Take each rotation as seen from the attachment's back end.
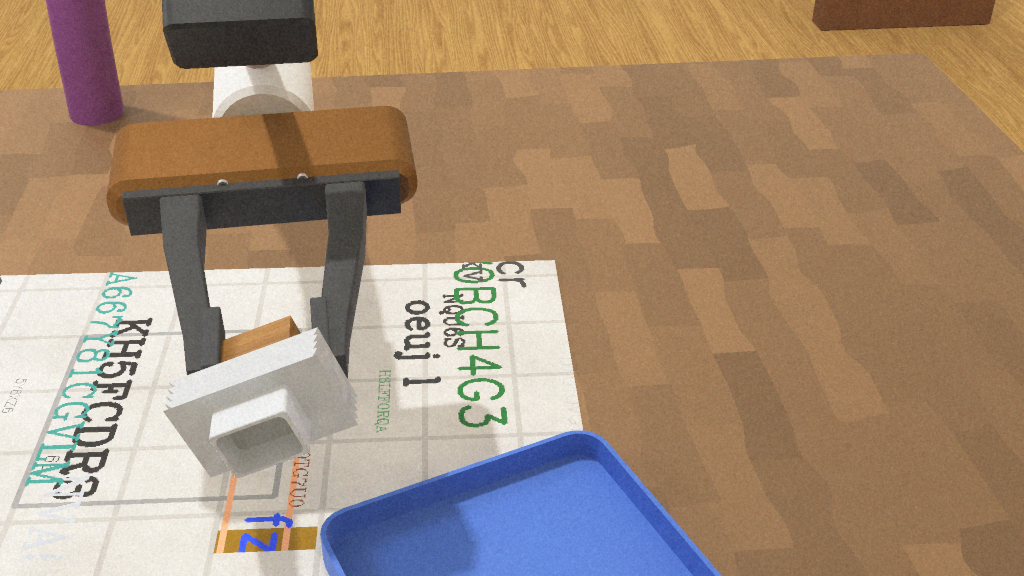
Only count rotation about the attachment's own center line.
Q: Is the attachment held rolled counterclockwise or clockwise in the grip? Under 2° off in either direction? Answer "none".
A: Clockwise
